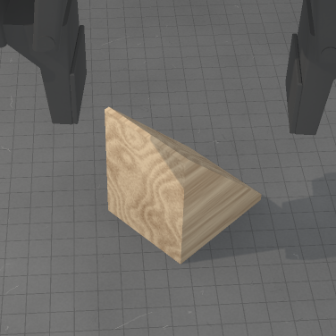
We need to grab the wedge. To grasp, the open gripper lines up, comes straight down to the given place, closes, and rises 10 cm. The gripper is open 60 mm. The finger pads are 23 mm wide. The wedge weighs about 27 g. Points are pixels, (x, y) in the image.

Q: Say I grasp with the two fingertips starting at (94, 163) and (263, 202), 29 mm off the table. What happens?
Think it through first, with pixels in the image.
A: Way in: clear.
The fingers overlap it by 20 mm from their tips.
Width at the pads: 42 mm
Once gripped, the pads press on it about 10° from head-on.
Weight: about 27 g
Center of mass: (174, 181), 12 mm horizontally from the middle of where it's gripped
The pads can hold that.
Answer: It's held firmly, and lifts cleanly.
